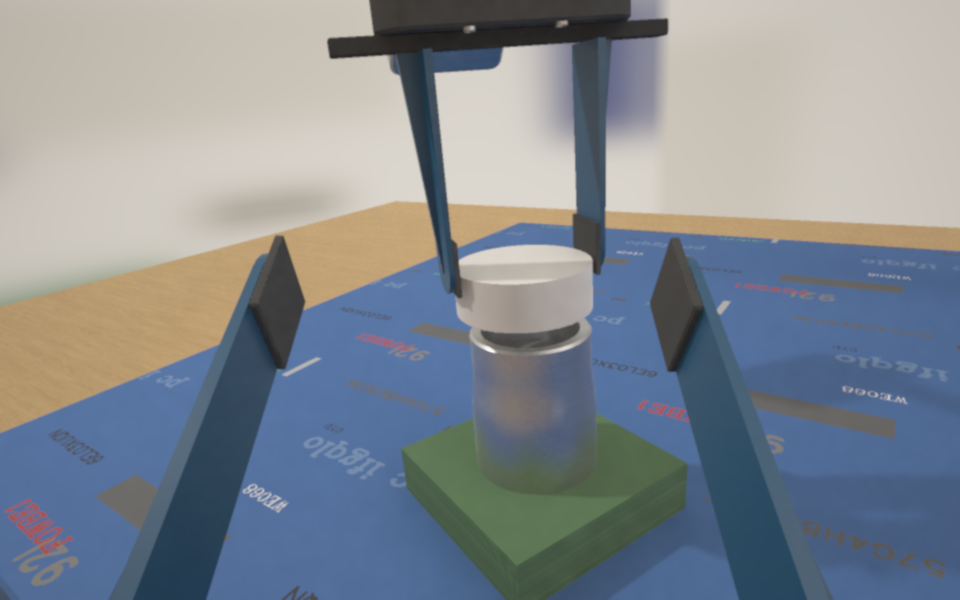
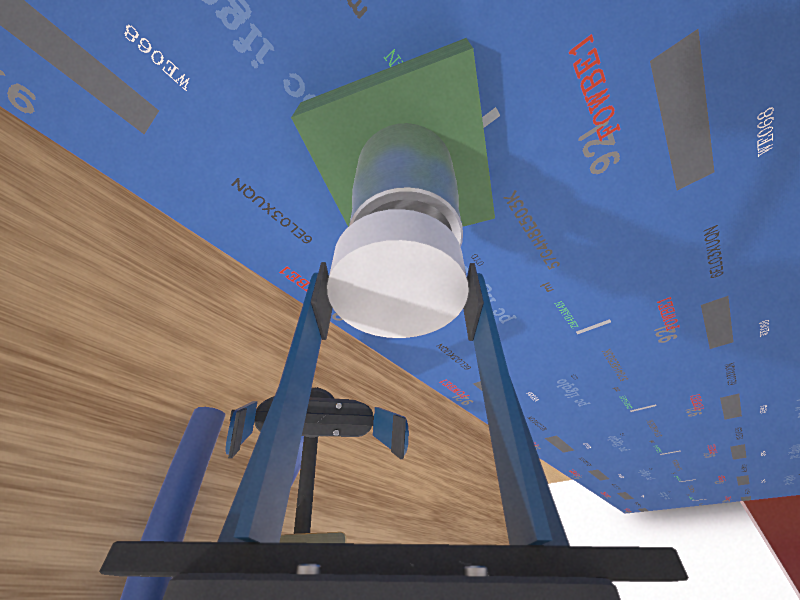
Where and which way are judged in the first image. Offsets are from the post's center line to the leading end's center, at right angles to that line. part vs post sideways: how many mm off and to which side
2 mm, left

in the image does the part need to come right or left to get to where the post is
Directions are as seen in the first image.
right

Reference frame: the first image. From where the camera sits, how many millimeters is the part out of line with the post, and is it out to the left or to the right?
2 mm, to the left

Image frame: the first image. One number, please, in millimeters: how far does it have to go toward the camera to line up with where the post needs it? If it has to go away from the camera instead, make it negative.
-5 mm
